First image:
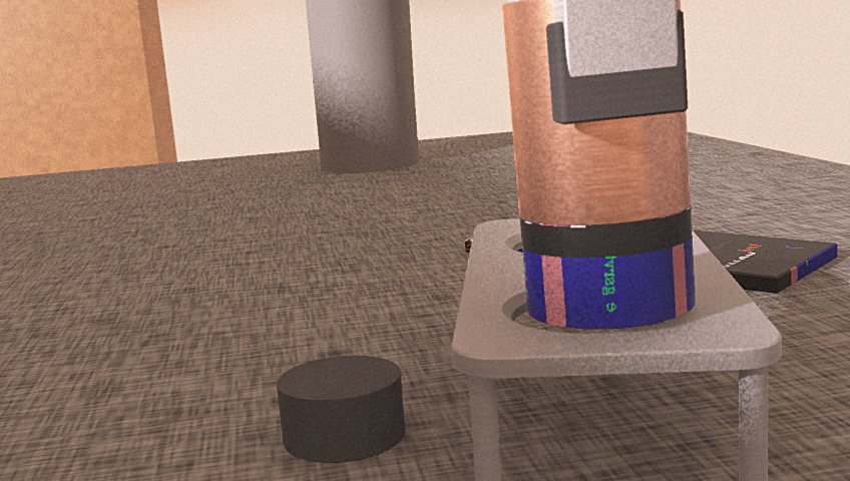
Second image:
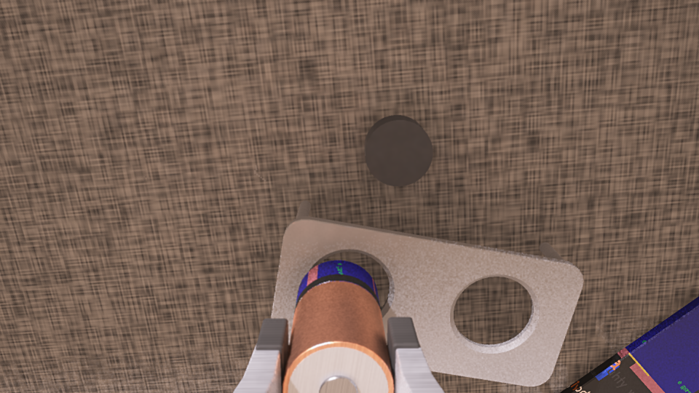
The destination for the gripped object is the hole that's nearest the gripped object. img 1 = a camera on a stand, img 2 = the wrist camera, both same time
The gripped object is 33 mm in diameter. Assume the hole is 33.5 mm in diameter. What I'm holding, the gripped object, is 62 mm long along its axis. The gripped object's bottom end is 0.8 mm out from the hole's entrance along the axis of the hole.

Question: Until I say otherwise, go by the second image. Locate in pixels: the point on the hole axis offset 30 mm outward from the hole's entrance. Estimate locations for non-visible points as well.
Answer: [348, 330]

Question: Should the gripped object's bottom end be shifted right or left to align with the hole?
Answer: right

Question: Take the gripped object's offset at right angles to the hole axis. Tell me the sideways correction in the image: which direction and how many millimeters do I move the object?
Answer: Right, 4.7 mm

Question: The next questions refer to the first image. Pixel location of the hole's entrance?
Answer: [592, 304]

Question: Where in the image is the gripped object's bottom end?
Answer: [610, 306]

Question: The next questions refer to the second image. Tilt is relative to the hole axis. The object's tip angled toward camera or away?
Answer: away

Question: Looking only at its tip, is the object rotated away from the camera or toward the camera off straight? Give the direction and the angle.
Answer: Away from the camera, 2°

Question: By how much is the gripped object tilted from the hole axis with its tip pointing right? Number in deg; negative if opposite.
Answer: -2

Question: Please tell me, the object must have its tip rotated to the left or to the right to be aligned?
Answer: To the right.

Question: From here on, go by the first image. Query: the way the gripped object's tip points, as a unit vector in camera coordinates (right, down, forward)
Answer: [0.10, 0.98, 0.18]

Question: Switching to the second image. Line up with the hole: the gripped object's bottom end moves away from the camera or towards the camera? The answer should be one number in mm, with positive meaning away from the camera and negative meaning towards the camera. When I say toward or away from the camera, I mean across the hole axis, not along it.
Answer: -2.5

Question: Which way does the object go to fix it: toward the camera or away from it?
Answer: Toward the camera, 2.5 mm.

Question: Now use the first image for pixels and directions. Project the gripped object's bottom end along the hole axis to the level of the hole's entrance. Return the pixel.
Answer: [610, 310]

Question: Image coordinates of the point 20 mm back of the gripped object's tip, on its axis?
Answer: [603, 208]

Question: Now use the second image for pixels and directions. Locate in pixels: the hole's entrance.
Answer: [349, 290]

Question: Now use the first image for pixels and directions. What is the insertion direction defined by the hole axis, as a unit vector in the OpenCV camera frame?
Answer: [0.07, 0.97, 0.21]

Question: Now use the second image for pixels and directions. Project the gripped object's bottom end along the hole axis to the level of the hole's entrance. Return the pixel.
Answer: [337, 296]

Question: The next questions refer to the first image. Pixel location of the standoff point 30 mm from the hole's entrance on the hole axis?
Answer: [587, 159]

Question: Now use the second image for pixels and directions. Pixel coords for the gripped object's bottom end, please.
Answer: [337, 297]

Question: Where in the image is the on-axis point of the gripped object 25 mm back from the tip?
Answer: [337, 328]

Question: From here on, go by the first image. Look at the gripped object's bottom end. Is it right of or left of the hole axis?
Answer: right

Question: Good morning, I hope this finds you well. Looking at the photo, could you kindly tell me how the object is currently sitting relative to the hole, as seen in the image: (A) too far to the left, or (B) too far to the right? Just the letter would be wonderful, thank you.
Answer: B
